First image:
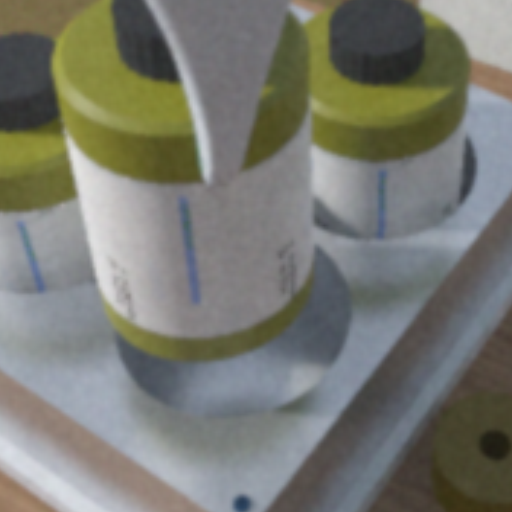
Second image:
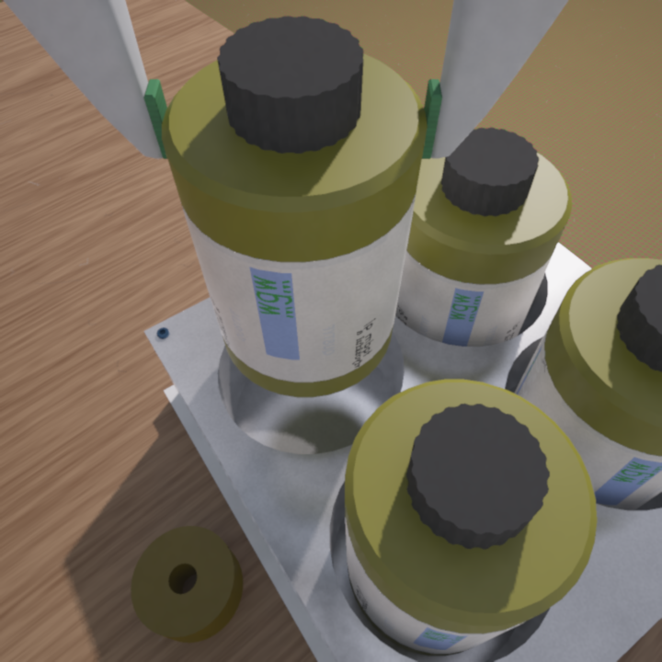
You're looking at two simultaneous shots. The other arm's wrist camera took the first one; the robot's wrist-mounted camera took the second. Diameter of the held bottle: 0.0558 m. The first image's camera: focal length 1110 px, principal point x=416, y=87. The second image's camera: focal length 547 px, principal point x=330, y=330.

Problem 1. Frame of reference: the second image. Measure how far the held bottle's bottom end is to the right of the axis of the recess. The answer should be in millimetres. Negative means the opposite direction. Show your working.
Bottom at x=307, y=324, recess at x=310, y=365
Gap along the axis ≈ 17.4 mm
Pushed straight in, it lands at x=311, y=352
Its miss has a component of 2.1 px right
Scale that way ≈ 2.81 px/mm
Offset = 2.1 / 2.81 = 0.7 mm
Answer: 0.7

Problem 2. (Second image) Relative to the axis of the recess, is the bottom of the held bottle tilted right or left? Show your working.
Bottom at x=307, y=324
50 mm back along its center line: x=301, y=216
If it were straight, that would be at x=294, y=212
The difference has a component of 5.8 px right
At about 3.9 px/mm, that's 5.8 / 3.9 = 1.5 mm
Its top leans asin(1.5 / 50) = 2° that way, so its bottom points left
Answer: Left

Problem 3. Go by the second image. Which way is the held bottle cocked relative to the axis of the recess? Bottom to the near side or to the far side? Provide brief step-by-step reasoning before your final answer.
If it were straight, the held bottle would be seen about 35° from end-on
It's seen about 34° from end-on
Its top leans 35 - 34 = 1° to the near side, so its bottom points to the far side
Answer: Far side

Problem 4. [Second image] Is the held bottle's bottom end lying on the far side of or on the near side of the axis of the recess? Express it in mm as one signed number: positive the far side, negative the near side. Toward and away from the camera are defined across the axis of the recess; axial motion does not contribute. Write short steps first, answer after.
The second image: bottom at x=307, y=324, recess at x=310, y=365
The first image: bottom at x=209, y=279, recess at x=234, y=312
Let g be the gap along the axis, d the offset away from the second image's camera, and s the offset to the right in the second image
s ≈ 0.8 mm
In the second image it looks 13.7 mm out along the axis: 0.52 g + 0.86 d = 13.7
In the first image it looks 9.5 mm out along the axis: 0.59 g - 0.25 d + 0.77 s = 9.5
Solving: g = 17.4 mm, d = 5.4 mm
Answer: 5.4

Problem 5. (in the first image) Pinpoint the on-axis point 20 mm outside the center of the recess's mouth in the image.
x=229, y=267

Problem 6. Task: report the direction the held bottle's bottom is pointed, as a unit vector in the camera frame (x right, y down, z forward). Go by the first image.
[-0.05, 0.76, 0.65]

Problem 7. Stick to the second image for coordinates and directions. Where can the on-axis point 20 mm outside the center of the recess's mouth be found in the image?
x=306, y=333

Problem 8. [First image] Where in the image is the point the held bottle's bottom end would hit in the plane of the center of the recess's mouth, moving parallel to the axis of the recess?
x=215, y=318
